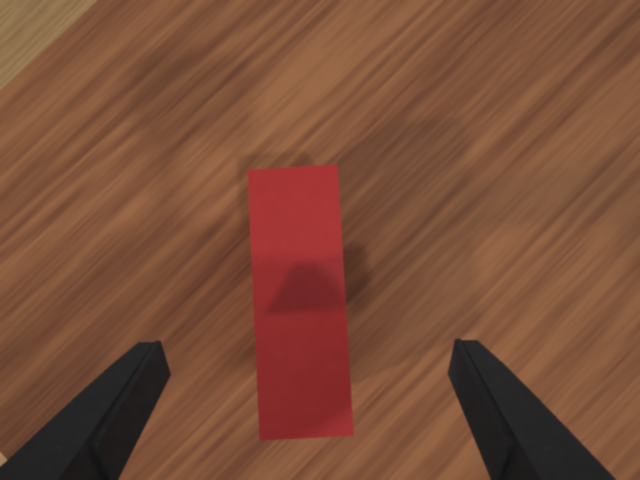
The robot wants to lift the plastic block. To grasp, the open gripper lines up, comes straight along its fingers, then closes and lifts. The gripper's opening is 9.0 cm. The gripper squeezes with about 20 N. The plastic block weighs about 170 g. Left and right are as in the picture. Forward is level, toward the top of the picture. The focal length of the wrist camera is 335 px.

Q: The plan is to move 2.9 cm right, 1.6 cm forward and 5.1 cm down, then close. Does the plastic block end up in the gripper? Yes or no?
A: No

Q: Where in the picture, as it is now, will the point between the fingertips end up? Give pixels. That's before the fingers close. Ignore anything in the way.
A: [375, 290]

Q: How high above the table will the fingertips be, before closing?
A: 2.3 cm

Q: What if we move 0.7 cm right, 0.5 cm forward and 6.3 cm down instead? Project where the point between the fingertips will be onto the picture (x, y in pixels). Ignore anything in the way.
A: [328, 311]

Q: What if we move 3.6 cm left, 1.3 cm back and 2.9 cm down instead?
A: [221, 368]
